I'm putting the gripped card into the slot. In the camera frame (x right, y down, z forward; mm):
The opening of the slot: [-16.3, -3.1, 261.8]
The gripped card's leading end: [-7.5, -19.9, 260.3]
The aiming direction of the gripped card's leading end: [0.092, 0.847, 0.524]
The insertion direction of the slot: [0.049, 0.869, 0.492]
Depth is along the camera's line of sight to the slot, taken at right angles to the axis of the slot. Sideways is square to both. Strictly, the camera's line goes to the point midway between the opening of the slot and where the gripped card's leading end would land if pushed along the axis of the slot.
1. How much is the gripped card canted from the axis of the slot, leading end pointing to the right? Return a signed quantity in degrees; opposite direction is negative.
3
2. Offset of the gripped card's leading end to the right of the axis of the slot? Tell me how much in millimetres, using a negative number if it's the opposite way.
10.0
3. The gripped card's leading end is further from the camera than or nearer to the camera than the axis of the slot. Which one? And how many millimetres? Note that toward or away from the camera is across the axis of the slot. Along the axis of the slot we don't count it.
6.3 mm further
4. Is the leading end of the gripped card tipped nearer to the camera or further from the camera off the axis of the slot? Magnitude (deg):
2° further
